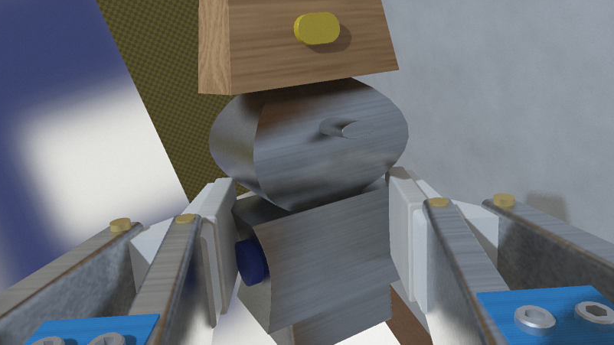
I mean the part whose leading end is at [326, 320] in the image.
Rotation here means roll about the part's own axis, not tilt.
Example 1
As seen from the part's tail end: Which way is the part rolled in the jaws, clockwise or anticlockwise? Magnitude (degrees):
28° anticlockwise

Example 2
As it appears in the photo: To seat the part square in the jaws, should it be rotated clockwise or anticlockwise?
clockwise

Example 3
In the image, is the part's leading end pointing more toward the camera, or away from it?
away

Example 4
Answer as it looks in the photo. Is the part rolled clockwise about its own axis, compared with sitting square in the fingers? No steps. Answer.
no

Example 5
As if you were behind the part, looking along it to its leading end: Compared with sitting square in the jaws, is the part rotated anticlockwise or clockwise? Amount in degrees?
28° anticlockwise
